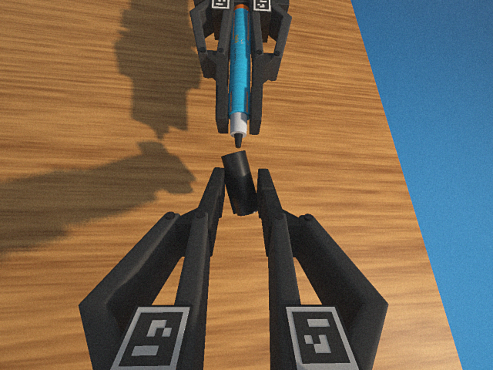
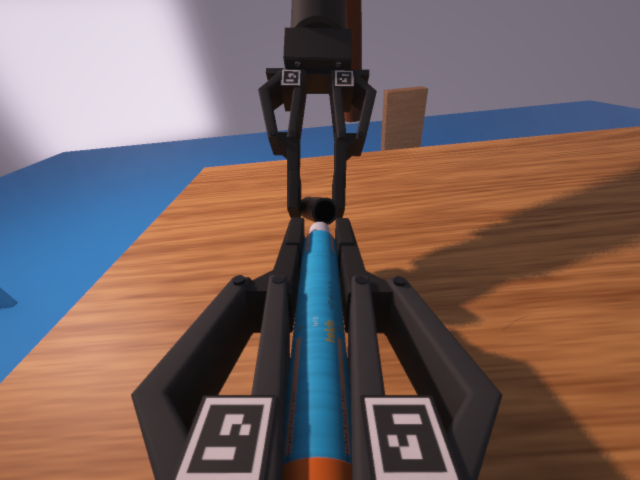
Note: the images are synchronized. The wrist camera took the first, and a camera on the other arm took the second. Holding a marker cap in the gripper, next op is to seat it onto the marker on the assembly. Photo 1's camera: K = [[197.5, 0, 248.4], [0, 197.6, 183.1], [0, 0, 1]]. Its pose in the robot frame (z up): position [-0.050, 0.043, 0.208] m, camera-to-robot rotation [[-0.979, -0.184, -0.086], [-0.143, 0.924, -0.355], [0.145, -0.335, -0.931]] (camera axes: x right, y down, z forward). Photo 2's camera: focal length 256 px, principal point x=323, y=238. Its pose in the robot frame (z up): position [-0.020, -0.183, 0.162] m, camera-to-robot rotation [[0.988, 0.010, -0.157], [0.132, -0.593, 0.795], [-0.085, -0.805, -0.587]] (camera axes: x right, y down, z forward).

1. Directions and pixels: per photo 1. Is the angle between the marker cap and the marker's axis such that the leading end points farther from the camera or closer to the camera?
Closer
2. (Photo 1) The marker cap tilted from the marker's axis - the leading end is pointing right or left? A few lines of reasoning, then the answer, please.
Leading end at x=233, y=153
30 mm back along its center line: x=243, y=190
If it were straight, that would be at x=231, y=191
The difference has a component of 11.3 px right
At about 1.31 px/mm, that's 11.3 / 1.31 = 8.6 mm
Its rear end leans asin(8.6 / 30) = 17° that way, so its leading end points left
=> Left
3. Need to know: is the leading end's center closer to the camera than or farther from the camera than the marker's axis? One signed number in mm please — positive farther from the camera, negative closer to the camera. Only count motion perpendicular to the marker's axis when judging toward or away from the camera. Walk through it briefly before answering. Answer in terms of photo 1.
Photo 1: leading end at x=233, y=153, marker at x=238, y=147
Photo 2: leading end at x=325, y=211, marker at x=319, y=223
Let g be the gap along the axis, d the offset away from photo 1's camera, and s the offset to the right in photo 1
s ≈ -3.8 mm
In photo 1 it looks 4.8 mm out along the axis: 0.92 g + 0.4 d + 0.01 s = 4.8
In photo 2 it looks 8.5 mm out along the axis: 0.44 g - 0.9 d - 0.03 s = 8.5
Solving: g = 7.7 mm, d = -5.6 mm
=> -5.6
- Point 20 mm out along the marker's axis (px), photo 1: x=237, y=170
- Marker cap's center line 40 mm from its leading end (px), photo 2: x=311, y=208
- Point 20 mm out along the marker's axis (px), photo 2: x=320, y=211
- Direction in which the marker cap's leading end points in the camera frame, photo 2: [0.29, 0.16, -0.94]
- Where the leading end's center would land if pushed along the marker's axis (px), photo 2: x=325, y=216
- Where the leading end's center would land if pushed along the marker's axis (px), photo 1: x=233, y=144
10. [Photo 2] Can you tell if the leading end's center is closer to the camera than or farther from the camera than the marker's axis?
Closer
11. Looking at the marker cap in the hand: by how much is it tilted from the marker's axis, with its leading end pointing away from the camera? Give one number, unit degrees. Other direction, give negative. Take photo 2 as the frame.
-19
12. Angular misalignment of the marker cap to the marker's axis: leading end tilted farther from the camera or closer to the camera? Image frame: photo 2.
Closer
